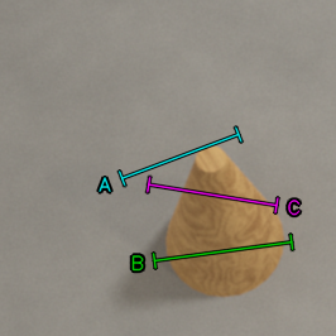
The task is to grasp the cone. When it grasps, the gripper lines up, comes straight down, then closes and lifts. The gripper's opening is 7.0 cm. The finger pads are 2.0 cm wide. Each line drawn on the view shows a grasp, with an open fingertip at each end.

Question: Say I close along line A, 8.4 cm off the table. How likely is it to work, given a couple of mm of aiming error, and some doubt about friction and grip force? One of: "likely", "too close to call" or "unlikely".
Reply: unlikely
